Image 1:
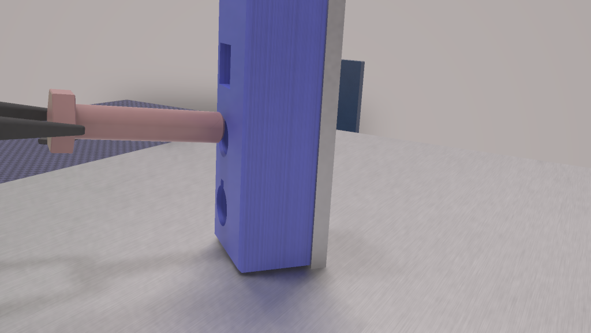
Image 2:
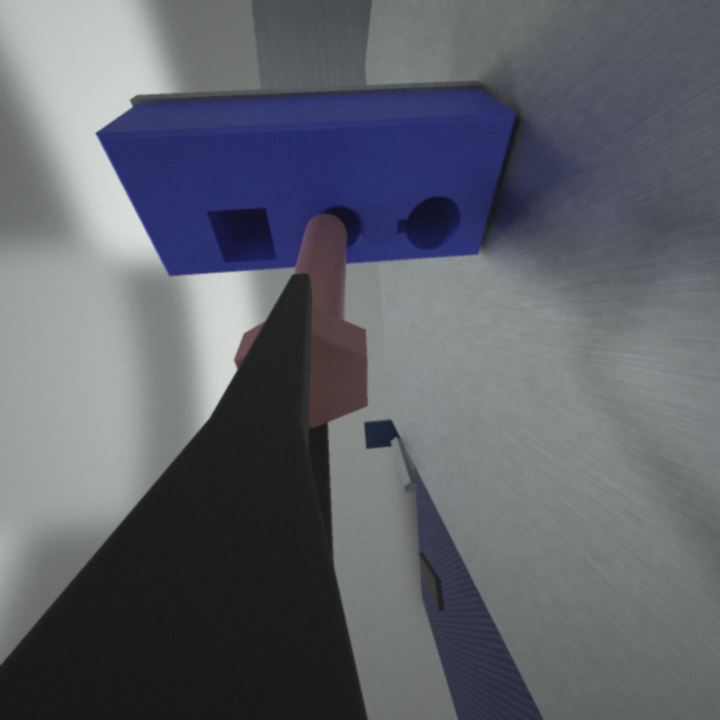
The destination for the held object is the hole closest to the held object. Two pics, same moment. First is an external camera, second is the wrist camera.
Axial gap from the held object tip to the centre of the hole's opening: 0.20 cm

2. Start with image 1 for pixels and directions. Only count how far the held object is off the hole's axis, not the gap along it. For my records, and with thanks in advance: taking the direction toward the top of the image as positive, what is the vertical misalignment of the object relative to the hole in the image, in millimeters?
+5.9 mm

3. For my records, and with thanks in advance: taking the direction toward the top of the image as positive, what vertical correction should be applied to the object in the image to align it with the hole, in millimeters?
-5.9 mm

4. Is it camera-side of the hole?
Yes.

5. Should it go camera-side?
No.
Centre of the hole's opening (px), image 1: x=223, y=137
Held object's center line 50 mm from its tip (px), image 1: x=131, y=123
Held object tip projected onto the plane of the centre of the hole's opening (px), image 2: x=326, y=231
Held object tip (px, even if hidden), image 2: x=326, y=233
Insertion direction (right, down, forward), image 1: [0.93, -0.04, 0.37]
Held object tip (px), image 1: x=220, y=127
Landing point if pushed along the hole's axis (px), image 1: x=223, y=127
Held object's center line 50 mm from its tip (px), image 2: x=317, y=295
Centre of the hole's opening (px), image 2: x=339, y=230
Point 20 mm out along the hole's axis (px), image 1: x=188, y=138

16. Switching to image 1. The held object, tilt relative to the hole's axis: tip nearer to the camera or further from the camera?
Further
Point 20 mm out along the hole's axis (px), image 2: x=342, y=255
